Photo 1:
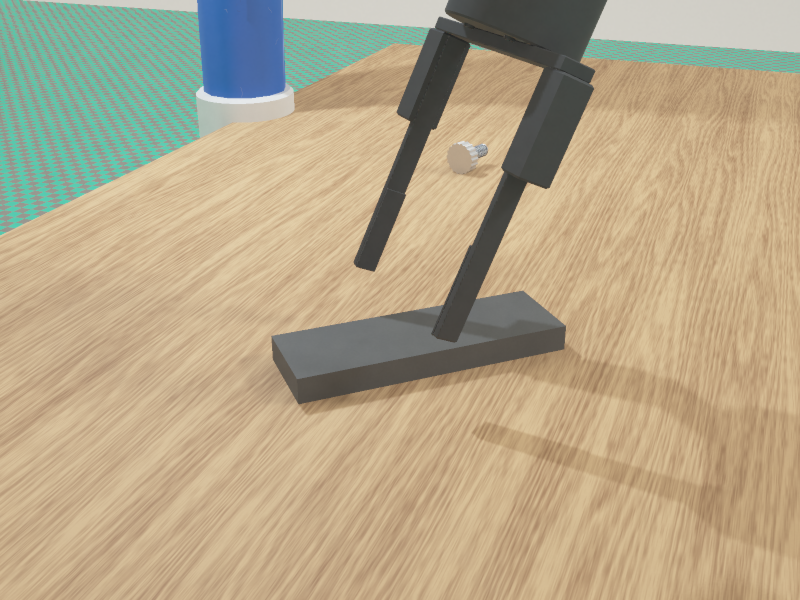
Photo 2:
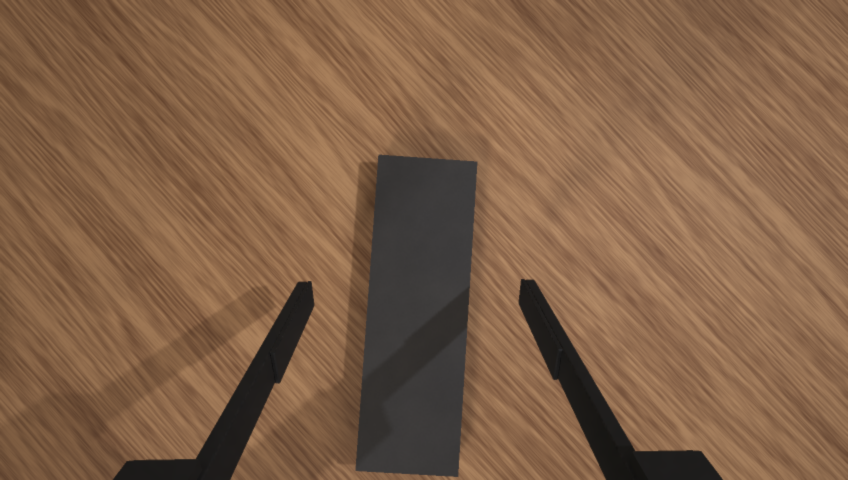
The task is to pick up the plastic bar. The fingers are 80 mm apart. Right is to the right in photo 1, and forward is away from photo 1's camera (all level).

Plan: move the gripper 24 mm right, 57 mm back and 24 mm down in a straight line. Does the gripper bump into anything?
Yes
